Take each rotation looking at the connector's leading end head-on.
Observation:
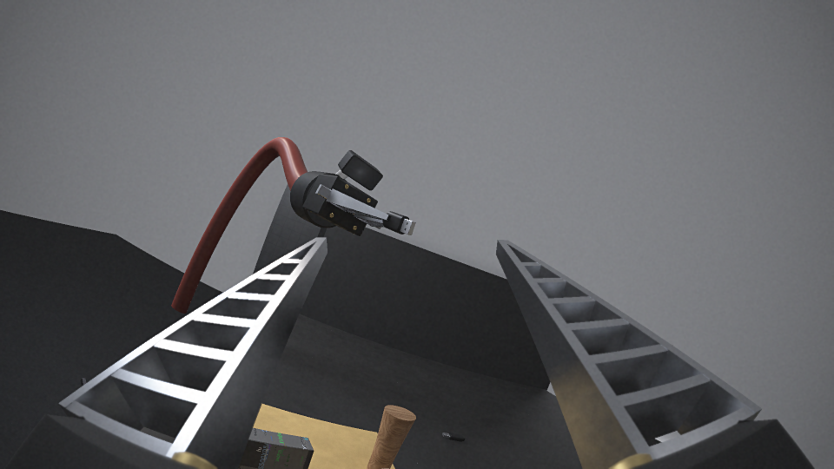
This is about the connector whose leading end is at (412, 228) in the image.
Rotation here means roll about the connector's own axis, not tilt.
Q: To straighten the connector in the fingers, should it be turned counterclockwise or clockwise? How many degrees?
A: clockwise, 11 degrees
